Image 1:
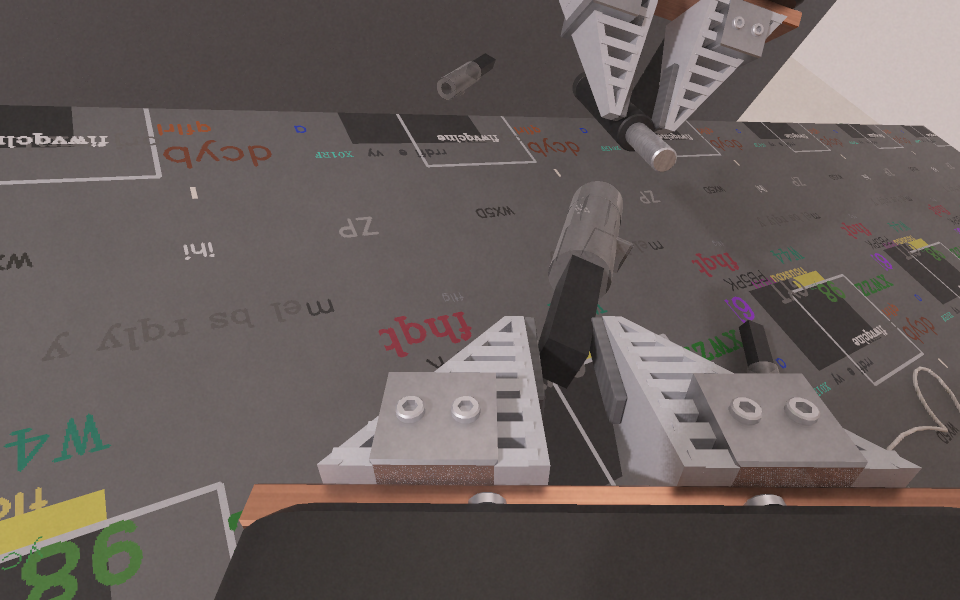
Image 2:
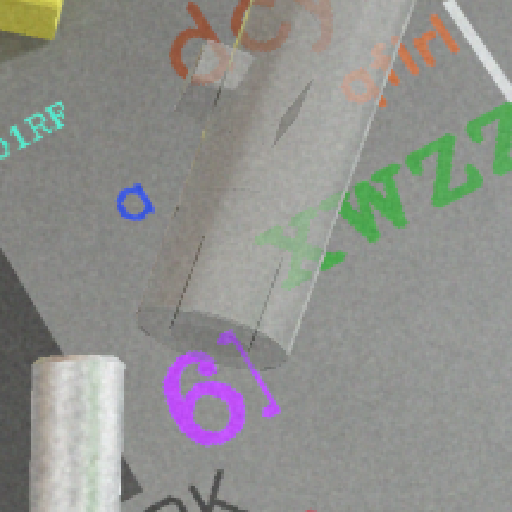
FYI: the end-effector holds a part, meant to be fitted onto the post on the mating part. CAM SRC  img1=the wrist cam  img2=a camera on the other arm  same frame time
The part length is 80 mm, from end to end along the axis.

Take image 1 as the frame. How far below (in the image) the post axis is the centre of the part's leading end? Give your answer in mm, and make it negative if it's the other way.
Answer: 13.5
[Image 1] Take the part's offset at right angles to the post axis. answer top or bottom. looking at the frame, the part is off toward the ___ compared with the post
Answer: bottom
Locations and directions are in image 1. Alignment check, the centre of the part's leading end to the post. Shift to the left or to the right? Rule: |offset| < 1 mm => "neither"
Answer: right
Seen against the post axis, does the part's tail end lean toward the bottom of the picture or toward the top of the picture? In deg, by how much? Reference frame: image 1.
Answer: 0 degrees
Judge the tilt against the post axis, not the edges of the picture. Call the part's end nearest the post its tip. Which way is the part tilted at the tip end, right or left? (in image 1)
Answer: Right
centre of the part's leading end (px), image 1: (597, 204)
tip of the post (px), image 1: (664, 160)
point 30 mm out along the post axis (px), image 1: (704, 198)
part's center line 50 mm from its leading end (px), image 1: (577, 285)
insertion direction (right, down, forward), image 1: [-0.06, -0.57, 0.82]
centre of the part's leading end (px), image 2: (208, 340)
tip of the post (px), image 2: (78, 359)
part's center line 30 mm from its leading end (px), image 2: (303, 79)
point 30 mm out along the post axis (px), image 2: (85, 18)
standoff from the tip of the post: 3.7 mm
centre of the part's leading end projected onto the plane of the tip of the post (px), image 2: (207, 375)
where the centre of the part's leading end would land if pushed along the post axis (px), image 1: (594, 200)
